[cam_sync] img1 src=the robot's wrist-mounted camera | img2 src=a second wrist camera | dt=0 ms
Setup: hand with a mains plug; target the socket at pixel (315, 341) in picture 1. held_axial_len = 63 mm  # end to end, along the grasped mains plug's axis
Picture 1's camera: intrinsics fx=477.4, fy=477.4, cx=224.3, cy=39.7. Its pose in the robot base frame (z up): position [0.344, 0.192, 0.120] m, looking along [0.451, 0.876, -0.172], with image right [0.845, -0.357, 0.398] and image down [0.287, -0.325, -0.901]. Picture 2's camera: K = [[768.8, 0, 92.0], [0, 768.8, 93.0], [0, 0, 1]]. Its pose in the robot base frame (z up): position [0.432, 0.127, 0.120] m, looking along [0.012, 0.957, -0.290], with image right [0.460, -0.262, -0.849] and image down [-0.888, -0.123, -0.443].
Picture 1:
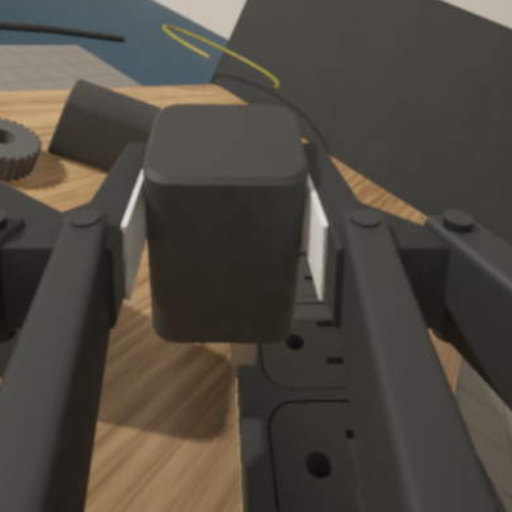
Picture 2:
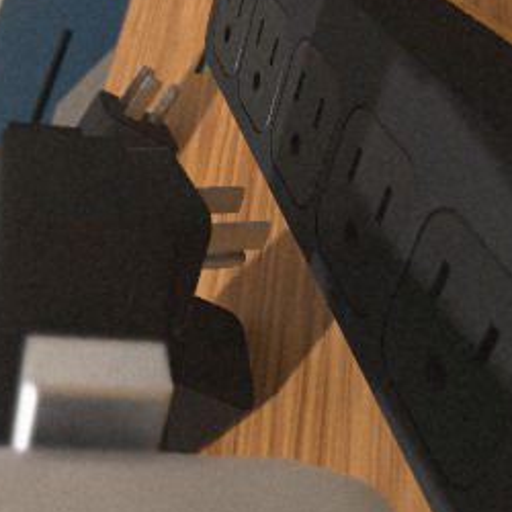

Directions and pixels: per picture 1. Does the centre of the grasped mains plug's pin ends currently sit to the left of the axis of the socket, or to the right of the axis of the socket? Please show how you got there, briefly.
Leading end at (222, 338), socket at (315, 341)
Gap along the axis ≈ 7.5 mm
Pushed straight in, it lands at (222, 362)
Its miss has a component of 92.7 px to the left
Scale that way ≈ 3.69 px/mm
Offset = 92.7 / 3.69 = 25.1 mm
=> left
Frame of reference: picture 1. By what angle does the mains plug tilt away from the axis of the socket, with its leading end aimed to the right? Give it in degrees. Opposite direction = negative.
-2
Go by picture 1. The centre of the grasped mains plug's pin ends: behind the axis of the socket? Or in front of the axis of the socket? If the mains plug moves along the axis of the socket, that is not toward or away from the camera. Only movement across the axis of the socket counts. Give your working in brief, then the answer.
Picture 1: leading end at (222, 338), socket at (315, 341)
Picture 2: leading end at (248, 235), socket at (302, 121)
Let g be the gap along the axis, d the offset away from picture 1's camera, and s the offset to the right in picture 1
s ≈ -25.2 mm
In picture 1 it looks -2.9 mm out along the axis: 0.73 g + 0.68 d + 0.07 s = -2.9
In picture 2 it looks 26.3 mm across the axis (down is positive): -0.55 d - 0.83 s = 26.3
Solving: g = 7.6 mm, d = -9.8 mm
=> in front
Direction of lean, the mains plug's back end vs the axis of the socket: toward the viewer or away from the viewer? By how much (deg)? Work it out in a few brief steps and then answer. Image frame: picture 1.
If it were straight, the mains plug would be seen about 47° from end-on
It's seen about 36° from end-on
Its back end leans 47 - 36 = 11° toward the viewer, so its leading end points away from the viewer
=> 11° toward
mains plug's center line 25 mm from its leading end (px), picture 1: (223, 267)
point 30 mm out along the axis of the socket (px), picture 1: (319, 245)
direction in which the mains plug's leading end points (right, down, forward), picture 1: [-0.01, 0.92, 0.38]
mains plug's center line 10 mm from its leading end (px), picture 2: (207, 237)
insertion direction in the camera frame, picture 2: [0.99, 0.10, 0.13]
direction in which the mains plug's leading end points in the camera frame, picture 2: [0.95, 0.02, 0.30]
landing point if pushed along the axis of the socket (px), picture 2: (280, 238)
